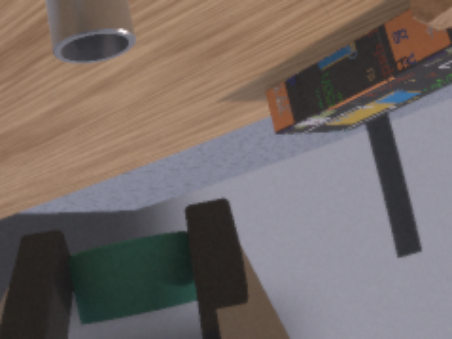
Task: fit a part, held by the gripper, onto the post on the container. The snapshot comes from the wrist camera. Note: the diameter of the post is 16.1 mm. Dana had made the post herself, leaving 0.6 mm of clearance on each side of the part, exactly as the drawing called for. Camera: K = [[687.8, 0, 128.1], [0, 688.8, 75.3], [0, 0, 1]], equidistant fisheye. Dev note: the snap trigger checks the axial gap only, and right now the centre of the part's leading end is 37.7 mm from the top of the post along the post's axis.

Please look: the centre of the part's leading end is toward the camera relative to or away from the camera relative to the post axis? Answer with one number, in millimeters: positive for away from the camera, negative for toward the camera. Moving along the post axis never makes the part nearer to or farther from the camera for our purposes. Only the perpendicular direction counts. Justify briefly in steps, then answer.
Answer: Leading end at x=127, y=245, post at x=94, y=48
Gap along the axis ≈ 37.7 mm
Pushed straight on, it lands at x=94, y=47
Its miss has a component of 0.7 px toward the camera
Scale that way ≈ 1.94 px/mm
Offset = 0.7 / 1.94 = 0.4 mm
Final answer: -0.4
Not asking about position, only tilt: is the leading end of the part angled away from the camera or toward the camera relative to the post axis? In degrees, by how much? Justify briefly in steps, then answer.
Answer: If it were straight, the part would be seen about 85° from end-on
It's seen about 86° from end-on
Its tail end leans 86 - 85 = 1° away from the camera, so its leading end points toward the camera
Final answer: Toward, 1°
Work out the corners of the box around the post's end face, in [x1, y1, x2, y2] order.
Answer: [52, 30, 136, 64]
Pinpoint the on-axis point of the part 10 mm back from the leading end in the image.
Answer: x=139, y=300
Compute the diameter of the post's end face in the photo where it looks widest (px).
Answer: 84 px
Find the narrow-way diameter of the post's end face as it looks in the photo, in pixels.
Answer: 31 px
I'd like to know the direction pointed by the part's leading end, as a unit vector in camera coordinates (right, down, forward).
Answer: [-0.21, -0.93, 0.31]
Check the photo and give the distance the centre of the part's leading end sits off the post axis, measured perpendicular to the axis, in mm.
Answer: 0.4 mm
